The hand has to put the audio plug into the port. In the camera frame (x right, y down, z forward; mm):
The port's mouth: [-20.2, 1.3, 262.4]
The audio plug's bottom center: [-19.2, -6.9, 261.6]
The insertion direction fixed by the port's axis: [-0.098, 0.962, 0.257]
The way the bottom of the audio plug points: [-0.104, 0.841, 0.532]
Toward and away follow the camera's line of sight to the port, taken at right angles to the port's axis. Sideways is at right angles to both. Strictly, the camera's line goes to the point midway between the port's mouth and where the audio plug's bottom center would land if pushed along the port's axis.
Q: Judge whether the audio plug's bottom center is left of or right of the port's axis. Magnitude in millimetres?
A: 0.3 mm right
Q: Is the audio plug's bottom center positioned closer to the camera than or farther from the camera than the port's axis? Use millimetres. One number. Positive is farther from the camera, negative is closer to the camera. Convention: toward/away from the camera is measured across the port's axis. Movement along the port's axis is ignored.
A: 1.3
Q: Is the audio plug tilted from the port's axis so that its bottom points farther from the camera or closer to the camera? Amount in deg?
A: 17° farther
